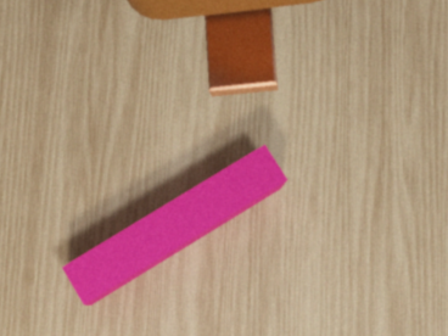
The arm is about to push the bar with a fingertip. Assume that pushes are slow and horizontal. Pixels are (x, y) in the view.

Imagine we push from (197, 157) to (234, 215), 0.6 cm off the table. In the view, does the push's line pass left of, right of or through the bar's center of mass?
Right of it

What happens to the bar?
It slides, and turns clockwise by about 25° (seen from above).
